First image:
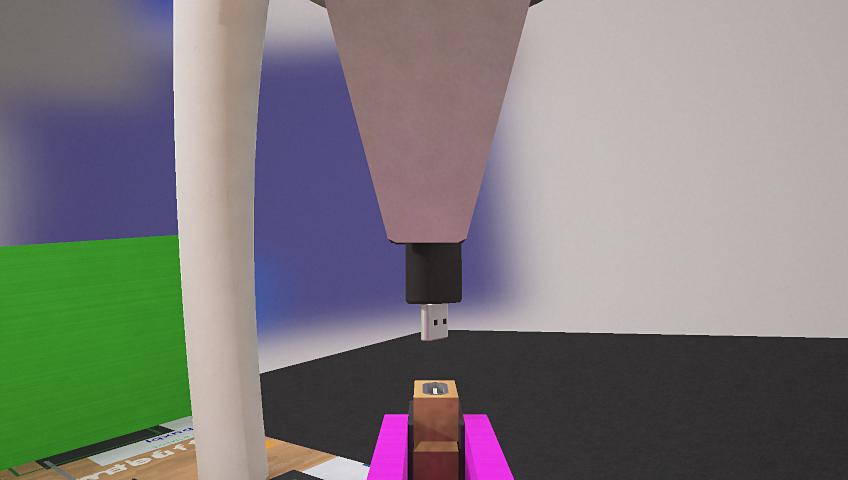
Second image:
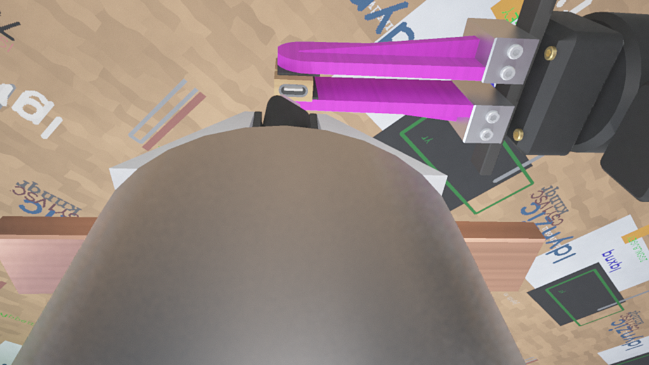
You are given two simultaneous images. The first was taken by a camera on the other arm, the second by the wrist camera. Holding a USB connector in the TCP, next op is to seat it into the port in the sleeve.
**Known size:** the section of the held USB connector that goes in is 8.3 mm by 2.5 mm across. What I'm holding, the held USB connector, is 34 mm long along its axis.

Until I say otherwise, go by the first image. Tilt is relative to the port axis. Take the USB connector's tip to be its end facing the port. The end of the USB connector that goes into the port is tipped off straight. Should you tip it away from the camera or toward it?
away
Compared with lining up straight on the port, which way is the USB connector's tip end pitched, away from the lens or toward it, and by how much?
Toward the lens, 3°
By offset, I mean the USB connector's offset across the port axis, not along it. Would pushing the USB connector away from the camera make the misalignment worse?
Yes
